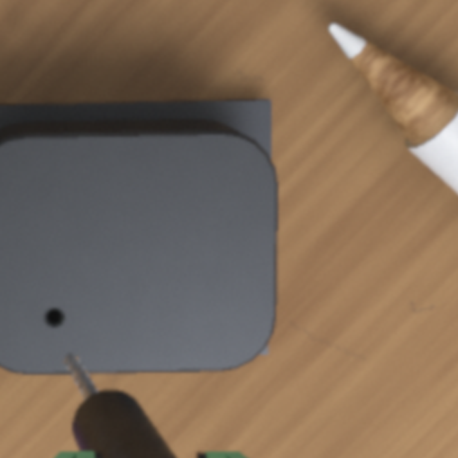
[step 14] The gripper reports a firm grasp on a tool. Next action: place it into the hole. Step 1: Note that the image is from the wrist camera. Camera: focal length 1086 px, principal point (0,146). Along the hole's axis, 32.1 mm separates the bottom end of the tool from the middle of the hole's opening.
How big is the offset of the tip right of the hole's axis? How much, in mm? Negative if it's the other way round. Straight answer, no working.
1.0
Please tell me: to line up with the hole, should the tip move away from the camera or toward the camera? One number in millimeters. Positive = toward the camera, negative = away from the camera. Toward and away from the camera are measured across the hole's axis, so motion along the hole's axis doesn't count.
-4.1
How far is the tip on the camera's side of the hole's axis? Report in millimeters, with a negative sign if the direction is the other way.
4.1
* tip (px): (67,354)
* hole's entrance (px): (54,317)
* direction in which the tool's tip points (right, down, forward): [-0.11, -0.11, 0.99]
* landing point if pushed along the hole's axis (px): (55,292)
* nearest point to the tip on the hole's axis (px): (65,384)
